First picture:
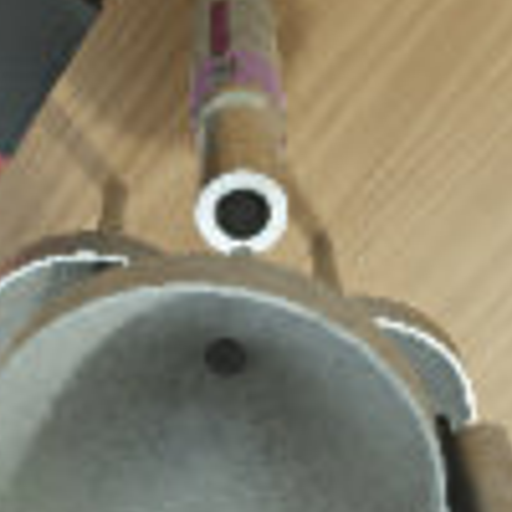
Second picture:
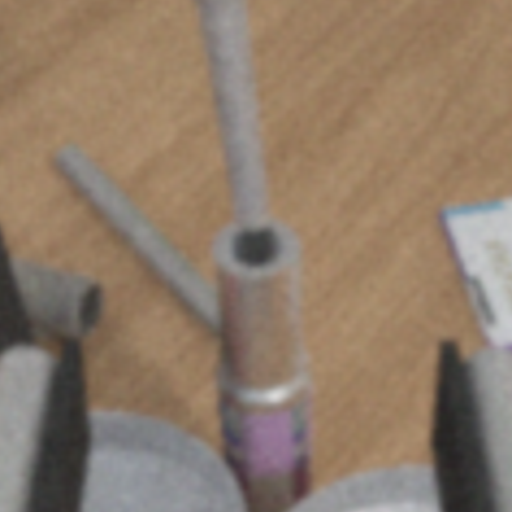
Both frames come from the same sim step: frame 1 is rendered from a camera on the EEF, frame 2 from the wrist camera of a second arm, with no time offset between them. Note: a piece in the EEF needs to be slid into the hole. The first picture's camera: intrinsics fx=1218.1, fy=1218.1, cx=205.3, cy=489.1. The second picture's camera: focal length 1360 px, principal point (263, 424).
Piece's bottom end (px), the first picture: (242, 261)
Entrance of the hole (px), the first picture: (242, 214)
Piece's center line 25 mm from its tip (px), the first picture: (233, 315)
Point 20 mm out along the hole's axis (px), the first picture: (245, 270)
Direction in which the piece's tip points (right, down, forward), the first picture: [0.08, -0.51, 0.86]
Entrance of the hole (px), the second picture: (256, 246)
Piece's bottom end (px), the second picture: (253, 220)
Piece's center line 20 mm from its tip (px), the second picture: (238, 117)
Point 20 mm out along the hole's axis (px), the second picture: (251, 159)
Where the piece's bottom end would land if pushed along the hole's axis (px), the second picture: (255, 261)
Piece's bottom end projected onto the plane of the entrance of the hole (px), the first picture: (241, 234)

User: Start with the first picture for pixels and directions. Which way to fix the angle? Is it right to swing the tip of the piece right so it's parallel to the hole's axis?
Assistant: No

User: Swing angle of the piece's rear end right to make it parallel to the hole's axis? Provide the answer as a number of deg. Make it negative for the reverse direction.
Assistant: 4

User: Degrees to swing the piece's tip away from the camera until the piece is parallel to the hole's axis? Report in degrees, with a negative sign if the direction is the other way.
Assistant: -10

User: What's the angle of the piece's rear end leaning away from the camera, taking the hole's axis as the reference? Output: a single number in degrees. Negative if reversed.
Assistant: -10

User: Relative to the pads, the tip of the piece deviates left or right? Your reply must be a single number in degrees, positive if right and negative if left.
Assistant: 5

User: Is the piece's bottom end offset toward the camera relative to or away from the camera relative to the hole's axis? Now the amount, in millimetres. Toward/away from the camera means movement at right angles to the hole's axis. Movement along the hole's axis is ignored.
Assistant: Away, 4.1 mm

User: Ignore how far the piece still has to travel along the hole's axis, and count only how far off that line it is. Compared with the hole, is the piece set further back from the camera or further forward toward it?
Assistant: Further back
